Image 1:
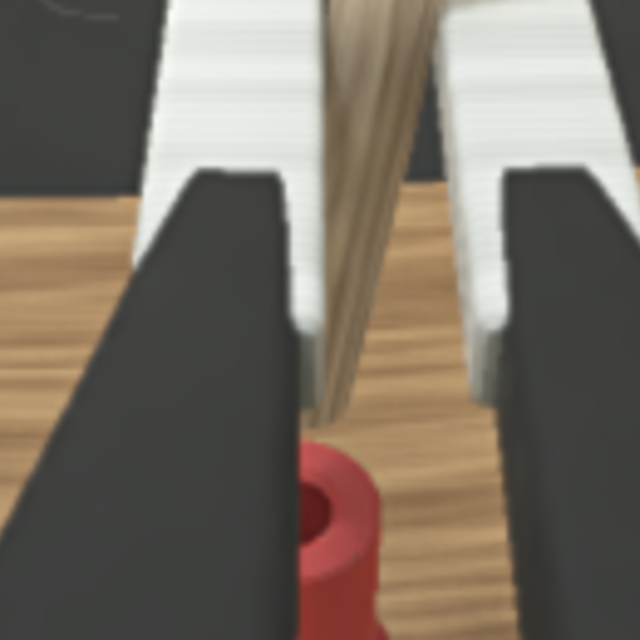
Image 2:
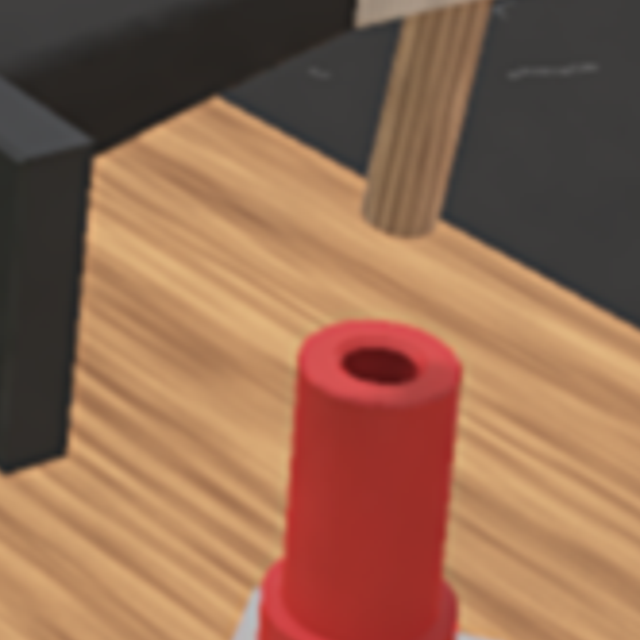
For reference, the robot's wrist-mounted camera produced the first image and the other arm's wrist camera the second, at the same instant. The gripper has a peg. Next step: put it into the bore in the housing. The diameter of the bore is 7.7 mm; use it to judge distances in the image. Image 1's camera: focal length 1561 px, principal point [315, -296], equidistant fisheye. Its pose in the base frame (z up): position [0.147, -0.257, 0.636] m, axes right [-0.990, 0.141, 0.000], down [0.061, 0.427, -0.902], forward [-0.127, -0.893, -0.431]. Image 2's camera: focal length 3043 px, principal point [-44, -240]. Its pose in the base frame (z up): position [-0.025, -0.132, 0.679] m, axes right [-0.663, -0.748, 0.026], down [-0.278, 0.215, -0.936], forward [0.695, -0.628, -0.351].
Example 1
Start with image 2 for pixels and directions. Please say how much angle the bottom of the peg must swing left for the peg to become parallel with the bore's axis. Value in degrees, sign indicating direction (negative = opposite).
-7
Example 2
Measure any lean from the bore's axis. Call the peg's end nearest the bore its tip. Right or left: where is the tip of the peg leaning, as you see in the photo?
left
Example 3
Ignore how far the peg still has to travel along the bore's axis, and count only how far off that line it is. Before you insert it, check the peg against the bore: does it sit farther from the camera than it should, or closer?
Closer
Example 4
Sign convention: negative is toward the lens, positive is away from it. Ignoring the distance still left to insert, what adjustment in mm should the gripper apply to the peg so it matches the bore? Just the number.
1.3
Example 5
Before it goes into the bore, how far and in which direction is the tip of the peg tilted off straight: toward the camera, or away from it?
5° away from the camera
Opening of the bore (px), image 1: [289, 506]
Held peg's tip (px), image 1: [303, 393]
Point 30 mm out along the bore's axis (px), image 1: [284, 276]
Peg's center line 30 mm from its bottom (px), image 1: [364, 105]
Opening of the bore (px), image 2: [380, 359]
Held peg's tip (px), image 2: [398, 216]
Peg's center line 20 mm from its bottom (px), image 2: [440, 38]
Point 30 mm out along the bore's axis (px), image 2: [403, 84]
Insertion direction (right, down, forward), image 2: [-0.03, 0.94, 0.35]
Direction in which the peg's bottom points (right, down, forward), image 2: [-0.13, 0.89, 0.44]
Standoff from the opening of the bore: 16.7 mm
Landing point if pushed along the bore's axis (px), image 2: [385, 367]
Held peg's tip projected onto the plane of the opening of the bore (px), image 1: [304, 511]
